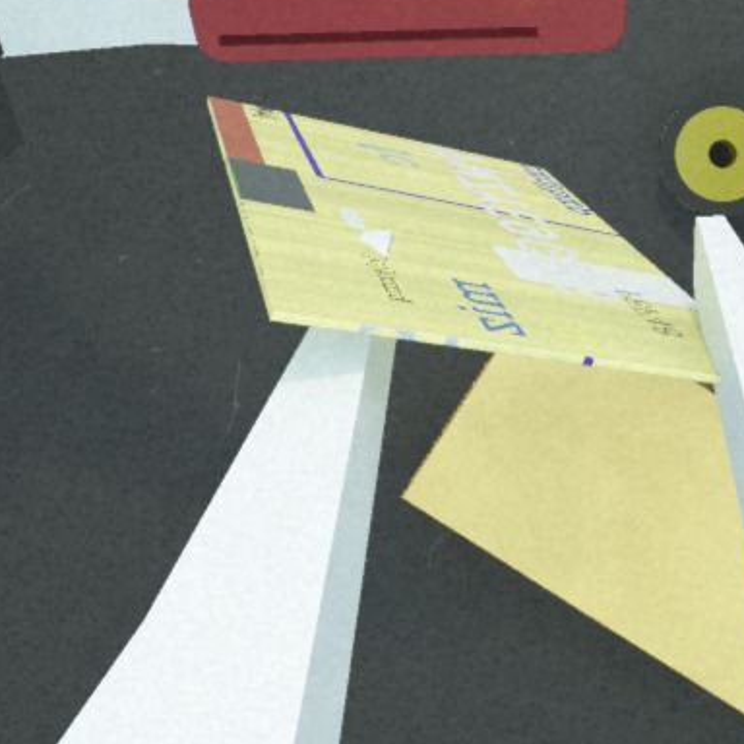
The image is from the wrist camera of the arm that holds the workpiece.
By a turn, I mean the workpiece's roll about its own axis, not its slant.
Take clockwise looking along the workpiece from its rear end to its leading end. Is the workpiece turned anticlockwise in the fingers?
No

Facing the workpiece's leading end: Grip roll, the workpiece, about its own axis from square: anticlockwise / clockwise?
Anticlockwise
